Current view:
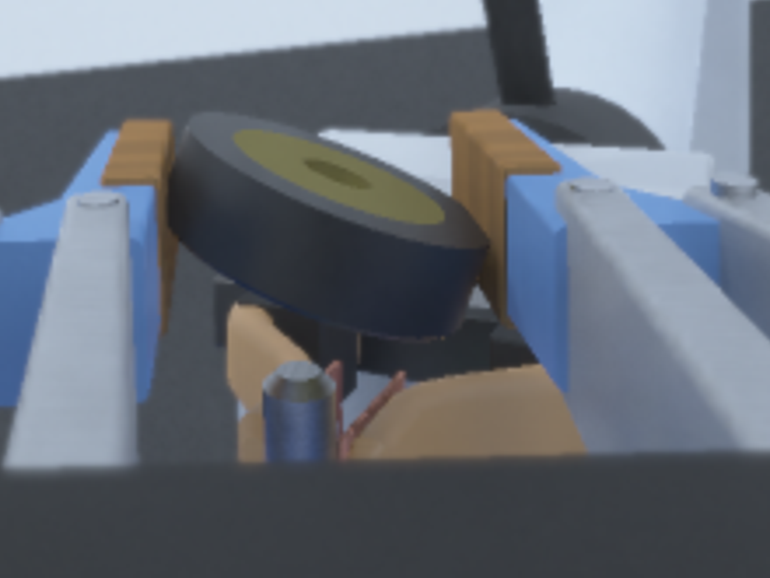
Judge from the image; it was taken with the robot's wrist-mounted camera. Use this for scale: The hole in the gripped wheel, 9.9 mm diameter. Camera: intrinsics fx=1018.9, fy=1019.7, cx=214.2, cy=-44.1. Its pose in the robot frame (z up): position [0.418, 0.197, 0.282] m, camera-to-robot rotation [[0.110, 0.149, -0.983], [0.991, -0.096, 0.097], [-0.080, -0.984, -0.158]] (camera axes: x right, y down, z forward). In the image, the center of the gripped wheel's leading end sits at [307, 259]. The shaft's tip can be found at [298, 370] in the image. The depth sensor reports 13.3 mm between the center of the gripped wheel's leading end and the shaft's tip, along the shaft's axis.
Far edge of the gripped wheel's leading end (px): [304, 214]
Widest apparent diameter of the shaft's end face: 43 px
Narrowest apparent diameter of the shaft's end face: 19 px
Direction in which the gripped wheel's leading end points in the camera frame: [-0.33, 0.94, 0.05]
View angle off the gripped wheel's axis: 73°
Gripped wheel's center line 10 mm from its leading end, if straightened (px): [305, 185]
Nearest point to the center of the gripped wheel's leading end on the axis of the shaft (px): [295, 269]
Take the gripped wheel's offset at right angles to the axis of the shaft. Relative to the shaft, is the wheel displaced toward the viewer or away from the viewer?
Away from the viewer
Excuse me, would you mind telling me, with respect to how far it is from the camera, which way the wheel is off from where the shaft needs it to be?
Too far from the camera
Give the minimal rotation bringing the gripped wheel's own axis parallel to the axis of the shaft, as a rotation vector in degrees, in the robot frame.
[21, -3, 3]
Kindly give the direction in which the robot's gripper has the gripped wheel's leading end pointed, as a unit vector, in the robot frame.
[0.05, -0.41, -0.91]
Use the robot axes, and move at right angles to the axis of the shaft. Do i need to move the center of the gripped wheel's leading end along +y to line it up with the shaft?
No
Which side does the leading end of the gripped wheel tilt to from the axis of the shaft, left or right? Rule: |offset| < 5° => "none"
Left
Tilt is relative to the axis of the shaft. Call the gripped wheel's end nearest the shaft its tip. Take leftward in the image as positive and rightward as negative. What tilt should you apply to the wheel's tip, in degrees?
-21°
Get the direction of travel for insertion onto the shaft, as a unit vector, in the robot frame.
[0.11, -0.06, -0.99]
